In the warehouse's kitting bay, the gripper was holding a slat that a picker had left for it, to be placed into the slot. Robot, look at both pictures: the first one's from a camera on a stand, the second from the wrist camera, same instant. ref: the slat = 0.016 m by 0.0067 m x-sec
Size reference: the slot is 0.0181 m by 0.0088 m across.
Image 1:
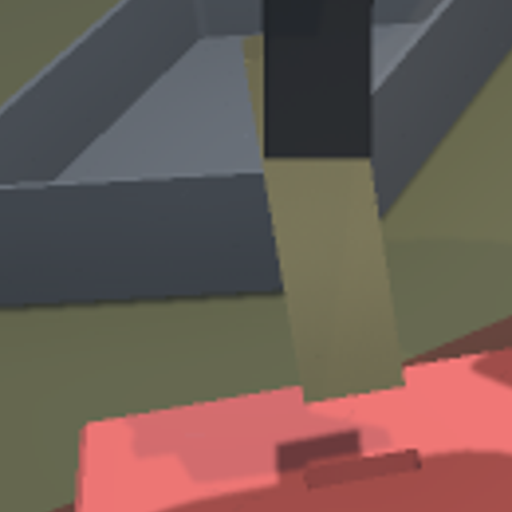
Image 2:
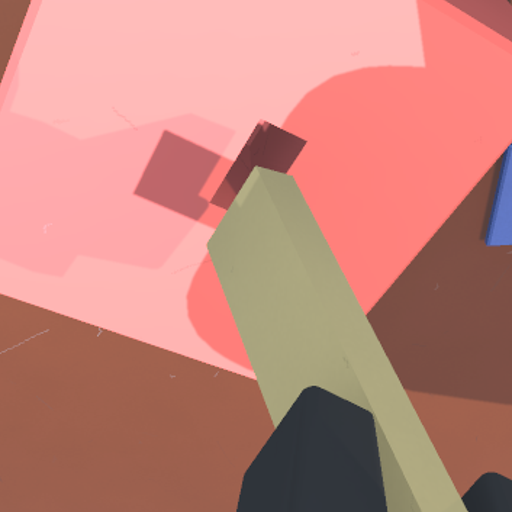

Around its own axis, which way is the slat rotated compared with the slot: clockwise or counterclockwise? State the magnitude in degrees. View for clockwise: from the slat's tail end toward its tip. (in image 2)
0 deg

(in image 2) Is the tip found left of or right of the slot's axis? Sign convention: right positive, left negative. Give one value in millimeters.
-1.8

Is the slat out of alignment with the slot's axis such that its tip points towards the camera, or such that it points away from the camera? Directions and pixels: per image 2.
Towards

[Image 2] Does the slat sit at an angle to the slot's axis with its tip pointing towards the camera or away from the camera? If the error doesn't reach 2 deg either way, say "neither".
Towards

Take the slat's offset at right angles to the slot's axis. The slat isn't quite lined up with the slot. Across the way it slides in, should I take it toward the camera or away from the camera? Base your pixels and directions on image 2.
away

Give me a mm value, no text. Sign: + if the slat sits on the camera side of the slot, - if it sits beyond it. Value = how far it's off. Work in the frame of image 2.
1.9

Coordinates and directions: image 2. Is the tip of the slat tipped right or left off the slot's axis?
Left

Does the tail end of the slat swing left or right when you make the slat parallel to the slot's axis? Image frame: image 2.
Left
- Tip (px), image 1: [353, 382]
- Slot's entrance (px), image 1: [362, 468]
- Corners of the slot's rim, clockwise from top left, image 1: [305, 468], [417, 447], [421, 469], [306, 489]
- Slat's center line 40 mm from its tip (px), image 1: [319, 178]
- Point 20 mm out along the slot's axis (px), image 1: [343, 350]
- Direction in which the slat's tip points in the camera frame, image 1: [0.08, 0.86, 0.50]
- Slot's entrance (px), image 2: [257, 172]
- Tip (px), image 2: [248, 210]
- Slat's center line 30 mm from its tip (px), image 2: [317, 365]
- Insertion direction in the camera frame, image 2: [-0.08, -0.65, 0.76]
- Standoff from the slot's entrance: 13.4 mm
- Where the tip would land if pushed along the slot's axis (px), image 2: [245, 163]
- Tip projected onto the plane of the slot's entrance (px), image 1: [366, 461]
